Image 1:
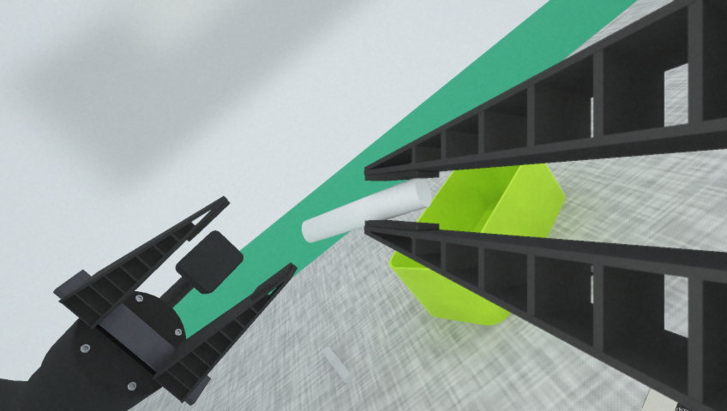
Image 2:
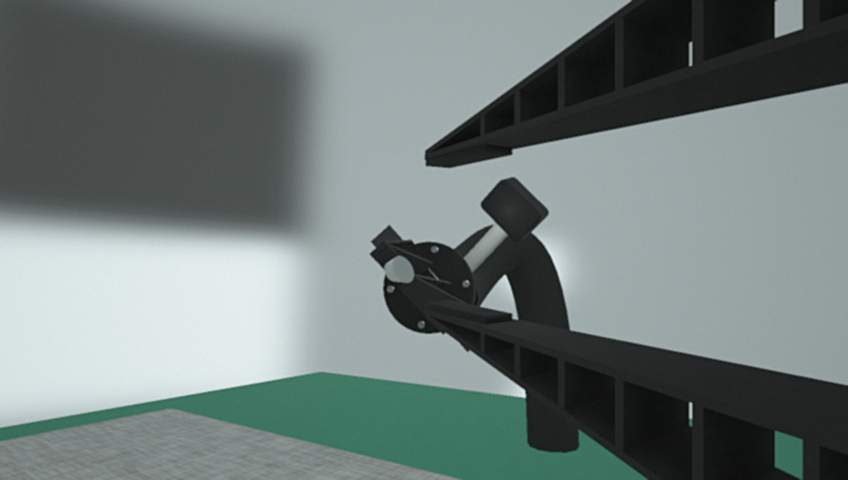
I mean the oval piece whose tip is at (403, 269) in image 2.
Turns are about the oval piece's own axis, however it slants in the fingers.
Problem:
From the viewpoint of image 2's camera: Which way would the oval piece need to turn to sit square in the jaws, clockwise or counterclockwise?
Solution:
counterclockwise
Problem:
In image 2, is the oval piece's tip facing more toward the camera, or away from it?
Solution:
toward
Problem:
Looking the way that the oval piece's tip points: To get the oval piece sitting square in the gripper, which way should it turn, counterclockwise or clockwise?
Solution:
clockwise
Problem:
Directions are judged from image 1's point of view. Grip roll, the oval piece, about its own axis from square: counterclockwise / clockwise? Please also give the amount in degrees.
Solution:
10.7° counterclockwise
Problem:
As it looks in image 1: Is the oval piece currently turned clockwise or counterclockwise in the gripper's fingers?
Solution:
counterclockwise
